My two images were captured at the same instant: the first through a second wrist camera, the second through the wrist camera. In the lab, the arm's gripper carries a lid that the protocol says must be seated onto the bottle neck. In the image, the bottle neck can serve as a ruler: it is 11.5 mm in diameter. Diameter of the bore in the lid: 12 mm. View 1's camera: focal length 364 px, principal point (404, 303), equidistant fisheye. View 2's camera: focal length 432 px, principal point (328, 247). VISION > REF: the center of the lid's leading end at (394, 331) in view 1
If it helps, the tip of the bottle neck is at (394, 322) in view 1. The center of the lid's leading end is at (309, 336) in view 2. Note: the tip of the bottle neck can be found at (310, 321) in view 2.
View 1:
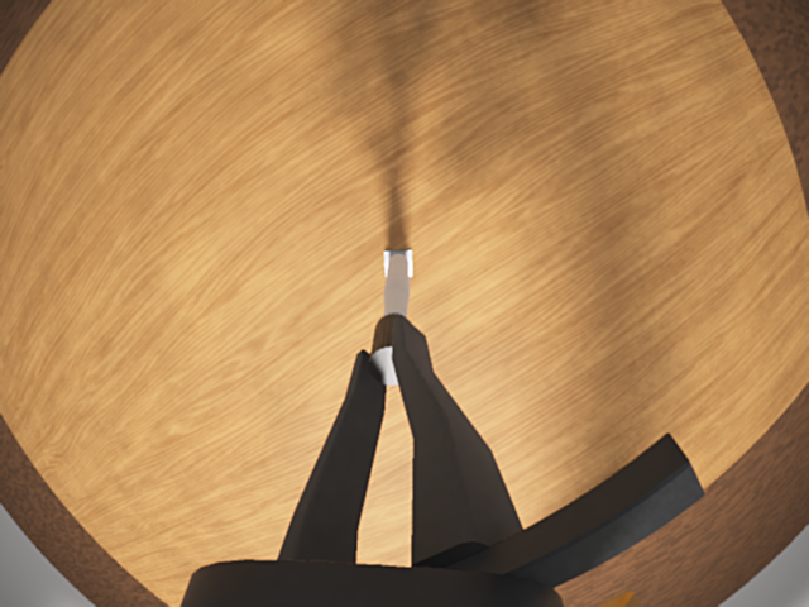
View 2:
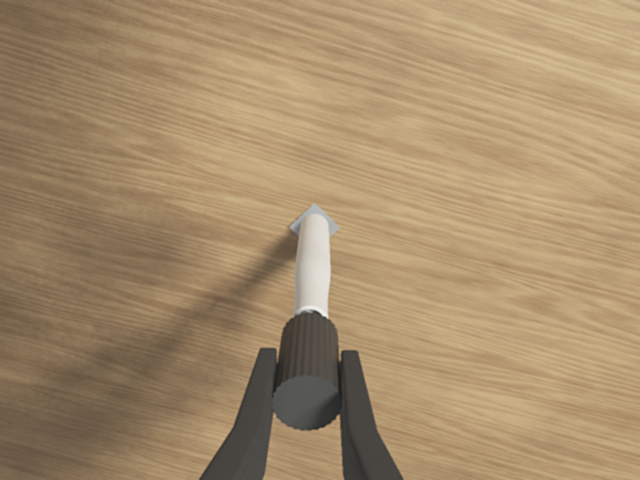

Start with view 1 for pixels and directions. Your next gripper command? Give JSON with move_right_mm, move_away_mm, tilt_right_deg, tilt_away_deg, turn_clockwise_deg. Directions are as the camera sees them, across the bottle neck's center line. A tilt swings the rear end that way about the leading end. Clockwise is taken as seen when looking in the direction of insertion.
{"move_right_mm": 0.2, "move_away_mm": 0.0, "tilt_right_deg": 0, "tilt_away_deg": 0, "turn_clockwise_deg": 0}
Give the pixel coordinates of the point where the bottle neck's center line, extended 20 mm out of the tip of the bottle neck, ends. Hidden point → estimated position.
(393, 344)
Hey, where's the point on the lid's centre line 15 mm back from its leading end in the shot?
(392, 348)
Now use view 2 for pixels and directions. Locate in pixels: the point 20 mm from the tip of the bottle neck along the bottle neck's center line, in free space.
(308, 359)
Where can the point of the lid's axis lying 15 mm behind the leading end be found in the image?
(308, 367)
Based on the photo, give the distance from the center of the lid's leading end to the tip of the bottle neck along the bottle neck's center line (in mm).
8
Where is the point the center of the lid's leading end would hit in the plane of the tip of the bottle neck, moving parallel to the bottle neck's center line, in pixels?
(310, 322)
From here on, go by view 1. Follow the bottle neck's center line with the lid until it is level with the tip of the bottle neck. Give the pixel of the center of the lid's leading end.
(394, 322)
